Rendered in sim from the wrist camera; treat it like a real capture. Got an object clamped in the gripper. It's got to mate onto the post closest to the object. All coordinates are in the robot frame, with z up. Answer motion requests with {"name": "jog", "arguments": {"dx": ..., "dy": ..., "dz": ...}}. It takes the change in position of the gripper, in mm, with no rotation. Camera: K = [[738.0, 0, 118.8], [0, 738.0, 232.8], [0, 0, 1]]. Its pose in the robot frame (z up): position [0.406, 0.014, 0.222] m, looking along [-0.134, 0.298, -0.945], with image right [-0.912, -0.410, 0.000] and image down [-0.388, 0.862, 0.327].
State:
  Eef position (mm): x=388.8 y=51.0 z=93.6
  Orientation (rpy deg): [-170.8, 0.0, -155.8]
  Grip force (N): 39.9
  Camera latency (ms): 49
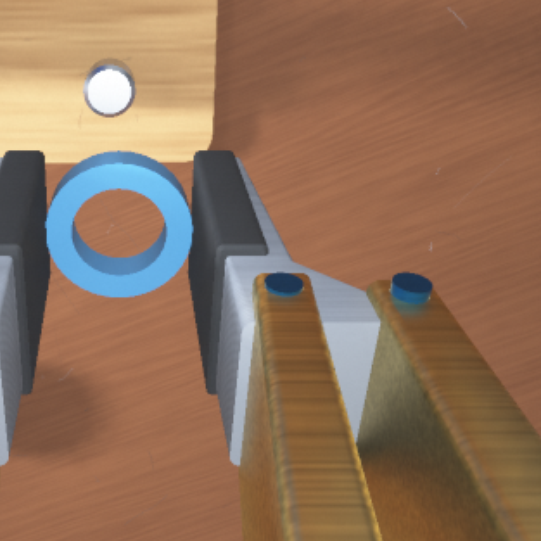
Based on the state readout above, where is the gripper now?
x=388.8 y=51.0 z=93.6
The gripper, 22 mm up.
{"name": "jog", "arguments": {"dx": 0.0, "dy": 0.0, "dz": 22.0}}
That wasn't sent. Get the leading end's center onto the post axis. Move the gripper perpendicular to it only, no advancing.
{"name": "jog", "arguments": {"dx": 8.2, "dy": -11.7, "dz": 0.0}}
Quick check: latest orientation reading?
[-170.8, 0.0, -155.8]
